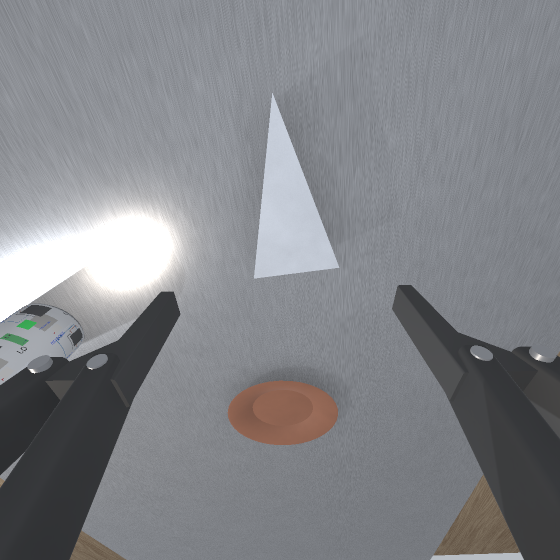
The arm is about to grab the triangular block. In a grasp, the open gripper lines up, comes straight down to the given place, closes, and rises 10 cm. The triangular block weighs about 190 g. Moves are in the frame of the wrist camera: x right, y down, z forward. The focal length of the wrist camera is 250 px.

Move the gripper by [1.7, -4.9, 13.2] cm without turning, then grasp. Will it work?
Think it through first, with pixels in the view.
Open fingertips: [254, 237] and [347, 234]
Their height above the table: 1.5 cm
Way in: clear.
The fingers overlap it by 2.9 cm from their tips.
Width at the pads: 6.6 cm
Once gripped, the pads press on it about 15° from head-on.
Weight: about 190 g
Center of mass: [289, 217], 2.0 cm horizontally from the middle of where it's gripped
The pads can hold that.
Answer: Yes.

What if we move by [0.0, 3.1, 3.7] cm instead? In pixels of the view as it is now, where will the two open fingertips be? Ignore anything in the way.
[205, 353] and [363, 349]

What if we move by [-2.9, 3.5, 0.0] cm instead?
[105, 391] and [321, 387]

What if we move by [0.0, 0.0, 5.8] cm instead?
[215, 294] and [352, 291]

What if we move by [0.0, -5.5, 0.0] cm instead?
[177, 165] and [394, 157]
